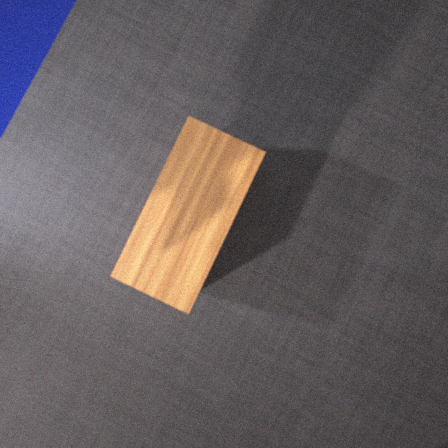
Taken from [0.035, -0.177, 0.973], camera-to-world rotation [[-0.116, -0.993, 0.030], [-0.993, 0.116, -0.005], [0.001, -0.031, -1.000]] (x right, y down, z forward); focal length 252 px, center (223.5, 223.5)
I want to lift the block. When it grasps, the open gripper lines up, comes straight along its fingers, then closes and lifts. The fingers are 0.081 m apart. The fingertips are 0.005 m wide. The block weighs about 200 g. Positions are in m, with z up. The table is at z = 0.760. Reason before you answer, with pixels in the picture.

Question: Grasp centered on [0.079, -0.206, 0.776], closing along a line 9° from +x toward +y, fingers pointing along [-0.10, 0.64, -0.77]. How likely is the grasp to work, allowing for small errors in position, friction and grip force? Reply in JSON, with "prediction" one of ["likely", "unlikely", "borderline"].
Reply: Open fingertips: [240, 122] and [267, 221]
Their height above the table: 0.016 m
Way in: clear.
The fingers overlap it by 0.008 m from their tips.
They meet a corner or a slope.
That's too steep for friction to hold.
Answer: {"prediction": "unlikely"}
